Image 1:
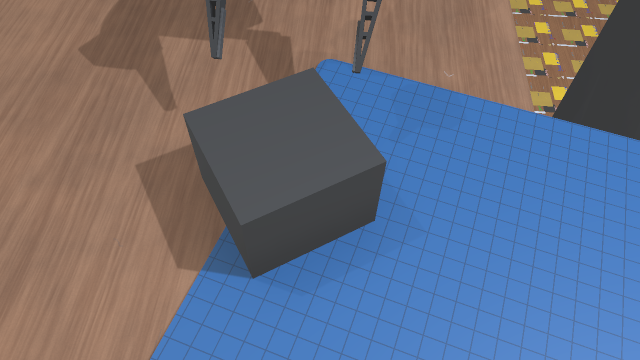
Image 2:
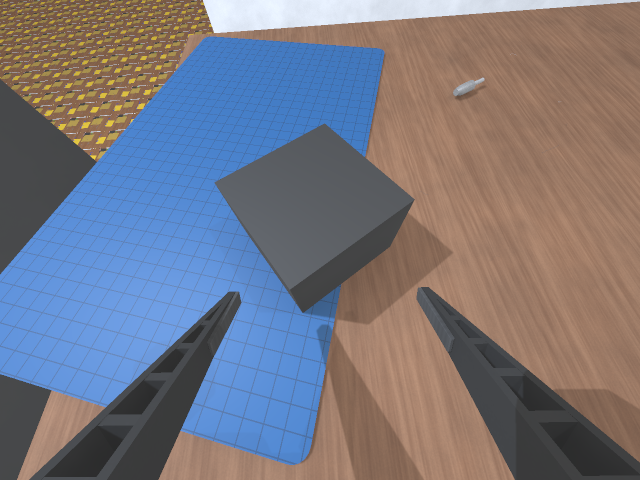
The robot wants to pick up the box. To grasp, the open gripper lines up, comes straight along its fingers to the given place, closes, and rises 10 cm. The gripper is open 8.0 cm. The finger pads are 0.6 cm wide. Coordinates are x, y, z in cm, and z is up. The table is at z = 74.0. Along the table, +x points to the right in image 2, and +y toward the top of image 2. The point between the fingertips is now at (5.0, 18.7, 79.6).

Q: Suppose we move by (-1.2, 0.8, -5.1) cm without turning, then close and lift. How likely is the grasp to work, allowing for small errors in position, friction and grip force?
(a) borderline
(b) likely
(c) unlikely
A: c

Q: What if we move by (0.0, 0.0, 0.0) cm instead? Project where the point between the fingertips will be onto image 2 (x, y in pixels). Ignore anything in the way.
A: (328, 295)

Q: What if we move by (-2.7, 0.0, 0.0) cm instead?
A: (269, 295)

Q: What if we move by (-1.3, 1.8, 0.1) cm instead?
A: (299, 259)

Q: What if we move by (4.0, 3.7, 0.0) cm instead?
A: (403, 223)
